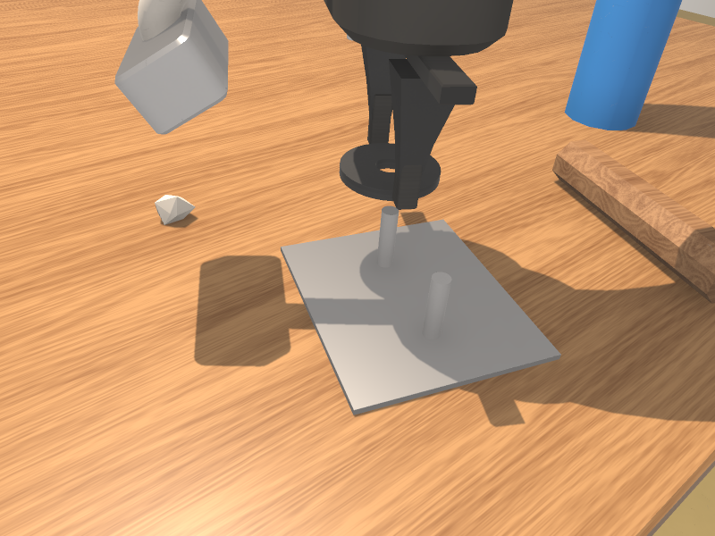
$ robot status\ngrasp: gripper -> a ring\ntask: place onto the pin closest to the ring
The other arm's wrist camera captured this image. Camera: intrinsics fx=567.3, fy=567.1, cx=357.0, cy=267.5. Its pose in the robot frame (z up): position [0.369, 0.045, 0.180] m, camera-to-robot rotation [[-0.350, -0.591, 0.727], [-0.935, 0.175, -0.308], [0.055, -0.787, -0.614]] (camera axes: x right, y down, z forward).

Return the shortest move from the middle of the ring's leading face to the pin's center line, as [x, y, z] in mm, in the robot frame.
[-1.9, -1.3, 0.0]
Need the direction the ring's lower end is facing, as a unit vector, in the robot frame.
[0.00, 0.00, -1.00]
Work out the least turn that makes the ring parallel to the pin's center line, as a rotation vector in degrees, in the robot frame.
[0, 0, 0]
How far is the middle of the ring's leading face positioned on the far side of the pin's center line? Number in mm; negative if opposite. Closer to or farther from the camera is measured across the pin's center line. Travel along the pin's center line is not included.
+1.1
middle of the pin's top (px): (390, 210)
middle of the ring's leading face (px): (389, 175)
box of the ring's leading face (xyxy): [339, 152, 439, 201]
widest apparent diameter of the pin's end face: 17 px
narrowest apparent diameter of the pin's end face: 9 px
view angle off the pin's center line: 58 degrees
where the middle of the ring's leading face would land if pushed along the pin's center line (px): (385, 208)
